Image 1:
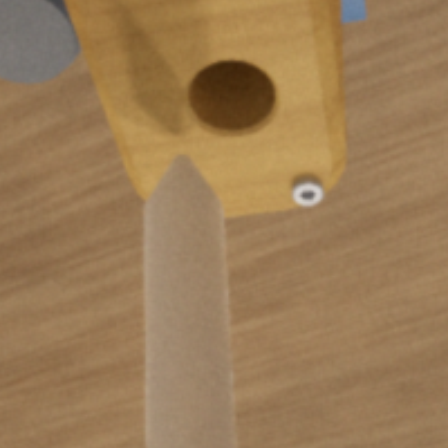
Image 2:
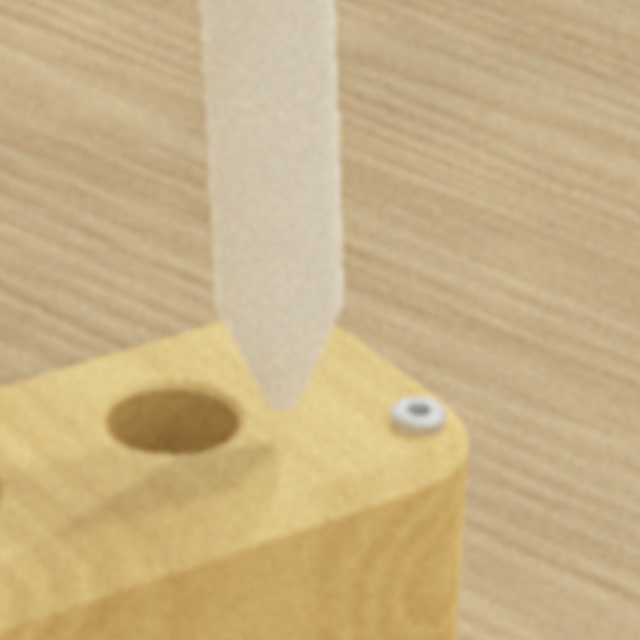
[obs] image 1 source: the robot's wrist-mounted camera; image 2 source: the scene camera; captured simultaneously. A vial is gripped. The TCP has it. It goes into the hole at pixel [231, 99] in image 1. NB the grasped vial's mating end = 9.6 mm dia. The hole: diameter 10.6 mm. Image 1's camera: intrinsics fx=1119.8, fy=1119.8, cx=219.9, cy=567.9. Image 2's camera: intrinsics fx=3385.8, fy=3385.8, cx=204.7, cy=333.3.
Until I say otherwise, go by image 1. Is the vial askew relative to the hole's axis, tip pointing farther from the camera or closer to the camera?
farther
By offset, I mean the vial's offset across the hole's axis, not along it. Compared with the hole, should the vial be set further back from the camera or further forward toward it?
Further forward
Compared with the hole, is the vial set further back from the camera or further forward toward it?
Further back
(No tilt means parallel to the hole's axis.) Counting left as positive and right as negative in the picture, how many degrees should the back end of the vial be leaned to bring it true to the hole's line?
3°
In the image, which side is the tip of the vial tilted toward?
Left
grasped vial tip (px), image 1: [182, 161]
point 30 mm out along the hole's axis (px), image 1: [227, 300]
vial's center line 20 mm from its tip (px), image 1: [186, 284]
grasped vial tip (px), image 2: [283, 403]
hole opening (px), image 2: [172, 416]
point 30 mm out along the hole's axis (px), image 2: [178, 66]
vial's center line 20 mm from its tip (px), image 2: [274, 165]
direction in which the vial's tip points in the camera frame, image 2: [0.05, 0.89, 0.46]
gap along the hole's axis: 3.3 mm
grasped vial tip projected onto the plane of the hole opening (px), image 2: [282, 439]
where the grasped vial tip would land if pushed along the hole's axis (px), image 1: [183, 142]
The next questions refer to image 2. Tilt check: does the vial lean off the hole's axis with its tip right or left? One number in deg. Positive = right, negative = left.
+4
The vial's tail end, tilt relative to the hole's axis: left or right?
left
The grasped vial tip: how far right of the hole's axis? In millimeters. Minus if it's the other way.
+8.6
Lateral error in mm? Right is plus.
8.6 mm
